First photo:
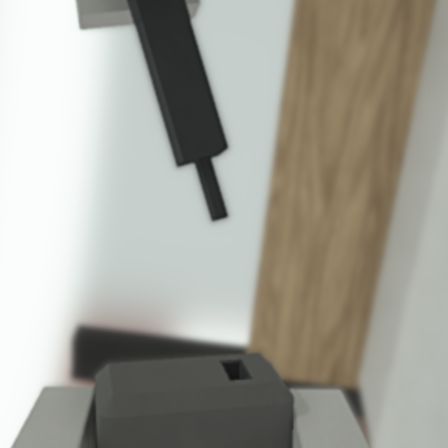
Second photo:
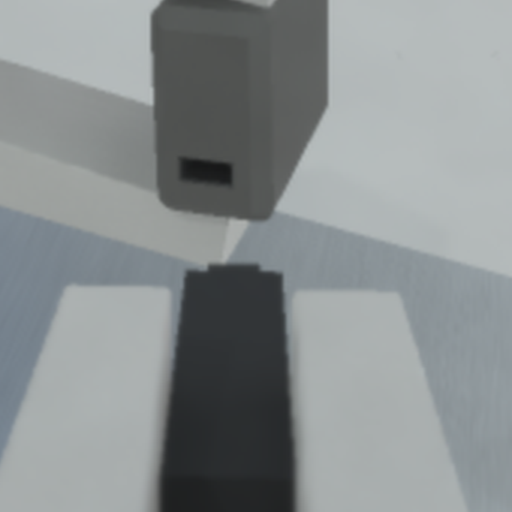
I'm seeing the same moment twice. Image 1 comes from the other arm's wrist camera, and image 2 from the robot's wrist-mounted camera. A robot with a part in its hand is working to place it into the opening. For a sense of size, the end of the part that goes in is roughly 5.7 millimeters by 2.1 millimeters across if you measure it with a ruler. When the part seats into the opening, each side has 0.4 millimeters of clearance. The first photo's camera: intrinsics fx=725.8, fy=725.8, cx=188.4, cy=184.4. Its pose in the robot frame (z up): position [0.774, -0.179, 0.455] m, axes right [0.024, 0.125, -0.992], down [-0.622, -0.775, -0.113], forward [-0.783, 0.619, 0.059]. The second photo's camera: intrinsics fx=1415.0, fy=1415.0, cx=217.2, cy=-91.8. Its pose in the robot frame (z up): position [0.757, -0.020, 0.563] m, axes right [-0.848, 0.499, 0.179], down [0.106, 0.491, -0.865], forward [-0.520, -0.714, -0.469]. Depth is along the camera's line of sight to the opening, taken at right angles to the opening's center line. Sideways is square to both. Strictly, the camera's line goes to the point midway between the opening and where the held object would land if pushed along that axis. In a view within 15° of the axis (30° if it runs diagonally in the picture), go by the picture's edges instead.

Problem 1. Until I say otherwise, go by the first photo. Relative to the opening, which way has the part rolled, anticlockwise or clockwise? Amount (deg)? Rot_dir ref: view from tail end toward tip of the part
0°
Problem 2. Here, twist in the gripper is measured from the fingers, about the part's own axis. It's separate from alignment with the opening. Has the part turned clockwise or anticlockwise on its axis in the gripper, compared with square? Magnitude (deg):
0°
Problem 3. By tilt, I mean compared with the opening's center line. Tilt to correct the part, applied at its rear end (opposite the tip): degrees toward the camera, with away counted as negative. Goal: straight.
13°
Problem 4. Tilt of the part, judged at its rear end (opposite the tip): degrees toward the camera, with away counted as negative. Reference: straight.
-13°
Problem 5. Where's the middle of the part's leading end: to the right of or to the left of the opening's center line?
left
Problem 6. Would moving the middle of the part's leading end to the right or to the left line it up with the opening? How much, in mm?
right, 2.6 mm
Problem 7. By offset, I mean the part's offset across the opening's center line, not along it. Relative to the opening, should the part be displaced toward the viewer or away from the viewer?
Toward the viewer
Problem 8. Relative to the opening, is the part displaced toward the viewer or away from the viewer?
Away from the viewer
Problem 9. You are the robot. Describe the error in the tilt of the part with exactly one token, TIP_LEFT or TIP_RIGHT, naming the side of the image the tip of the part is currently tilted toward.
TIP_RIGHT
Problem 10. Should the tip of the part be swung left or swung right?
It should be swung left.
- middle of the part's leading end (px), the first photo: (220, 220)
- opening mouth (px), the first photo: (235, 369)
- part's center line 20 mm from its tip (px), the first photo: (185, 102)
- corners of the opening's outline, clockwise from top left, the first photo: (221, 361), (239, 360), (250, 378), (231, 379)
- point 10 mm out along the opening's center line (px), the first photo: (236, 307)
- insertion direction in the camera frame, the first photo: [0.00, 0.98, 0.18]
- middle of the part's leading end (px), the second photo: (234, 272)
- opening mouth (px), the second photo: (205, 172)
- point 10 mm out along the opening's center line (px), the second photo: (180, 212)
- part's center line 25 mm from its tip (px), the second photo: (231, 364)
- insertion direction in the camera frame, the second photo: [0.29, -0.31, 0.90]
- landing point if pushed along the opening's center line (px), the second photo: (282, 179)
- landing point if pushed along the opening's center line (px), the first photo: (219, 344)
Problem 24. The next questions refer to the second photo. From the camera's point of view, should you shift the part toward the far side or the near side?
The far side
